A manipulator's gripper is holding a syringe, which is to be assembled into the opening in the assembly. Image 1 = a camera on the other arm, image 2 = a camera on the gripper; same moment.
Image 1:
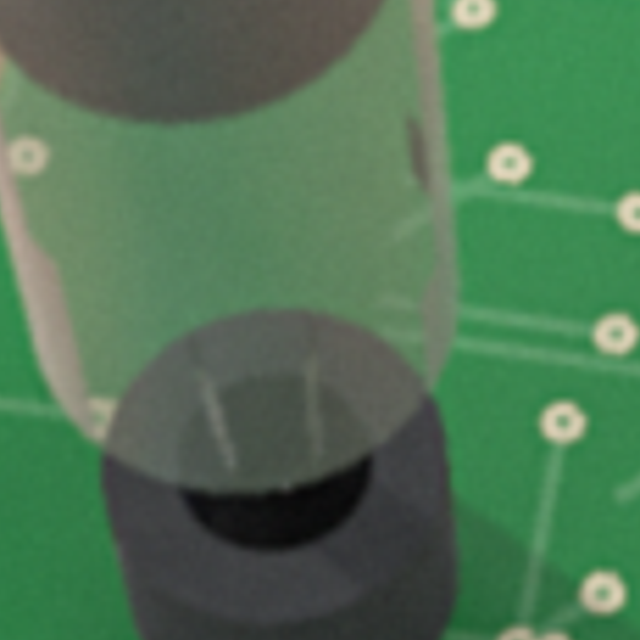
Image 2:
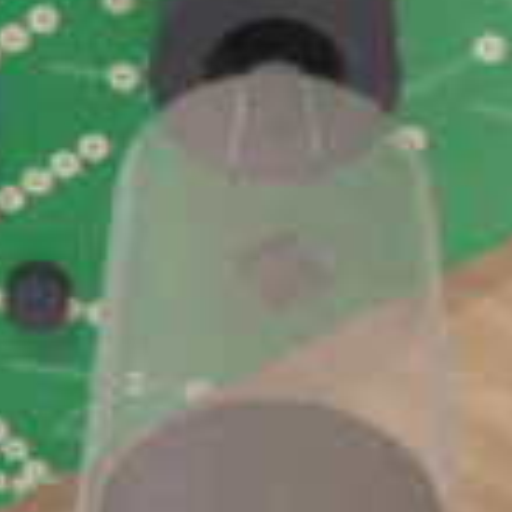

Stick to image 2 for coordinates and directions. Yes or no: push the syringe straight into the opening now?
Yes. It's lined up and straight, so push it straight in.
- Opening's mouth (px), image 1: (274, 462)
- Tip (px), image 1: (271, 447)
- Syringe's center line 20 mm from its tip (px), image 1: (226, 187)
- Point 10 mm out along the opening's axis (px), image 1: (253, 340)
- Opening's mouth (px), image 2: (275, 79)
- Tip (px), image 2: (275, 90)
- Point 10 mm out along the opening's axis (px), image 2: (274, 176)
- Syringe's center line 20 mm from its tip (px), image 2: (273, 304)
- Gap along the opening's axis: 1.2 mm
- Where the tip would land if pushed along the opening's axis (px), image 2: (275, 79)
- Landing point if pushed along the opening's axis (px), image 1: (274, 462)
